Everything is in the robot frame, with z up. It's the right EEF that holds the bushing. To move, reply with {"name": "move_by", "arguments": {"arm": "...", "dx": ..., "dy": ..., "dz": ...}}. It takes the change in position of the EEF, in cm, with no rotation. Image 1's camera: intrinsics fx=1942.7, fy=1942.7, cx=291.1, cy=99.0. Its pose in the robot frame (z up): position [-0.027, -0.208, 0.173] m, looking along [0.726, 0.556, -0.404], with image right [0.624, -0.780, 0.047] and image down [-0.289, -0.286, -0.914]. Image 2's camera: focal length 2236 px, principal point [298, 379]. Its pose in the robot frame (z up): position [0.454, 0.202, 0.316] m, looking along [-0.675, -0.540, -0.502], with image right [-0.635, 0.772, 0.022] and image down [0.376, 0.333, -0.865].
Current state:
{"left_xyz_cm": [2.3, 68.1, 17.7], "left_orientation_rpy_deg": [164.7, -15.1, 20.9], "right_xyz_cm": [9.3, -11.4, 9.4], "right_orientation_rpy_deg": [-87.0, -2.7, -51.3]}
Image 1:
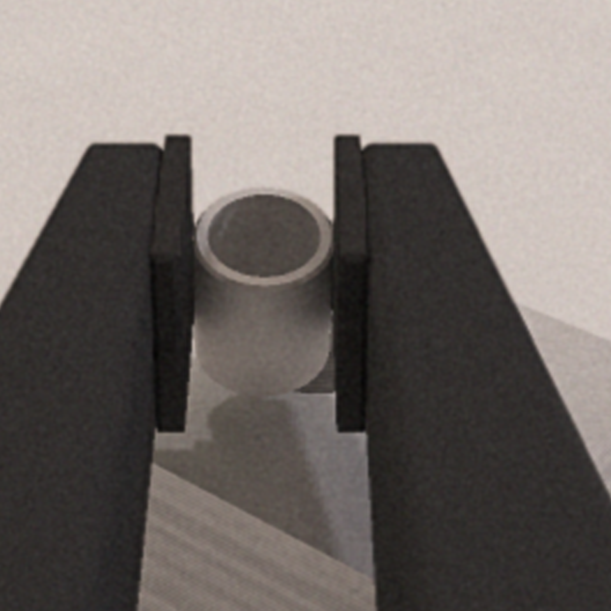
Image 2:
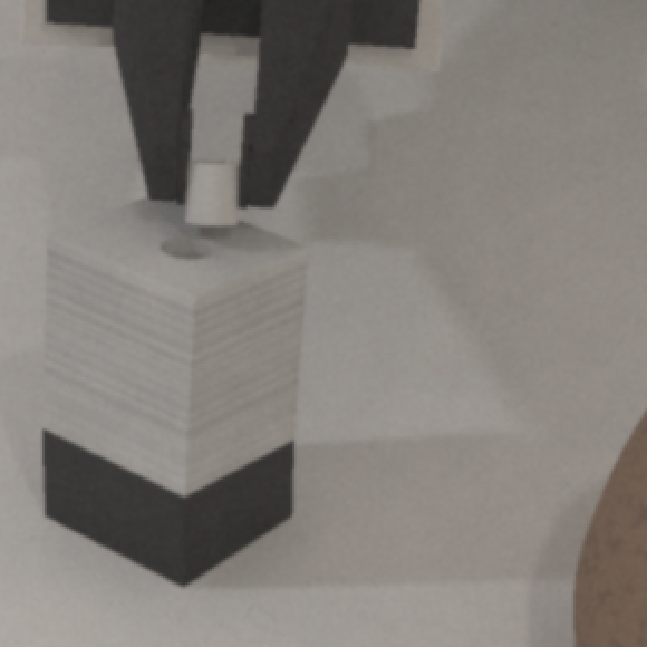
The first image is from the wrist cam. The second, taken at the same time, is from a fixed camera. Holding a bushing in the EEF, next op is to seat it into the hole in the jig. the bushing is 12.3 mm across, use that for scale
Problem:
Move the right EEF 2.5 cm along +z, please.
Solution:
{"name": "move_by", "arguments": {"arm": "right", "dx": 0.0, "dy": 0.0, "dz": 2.5}}
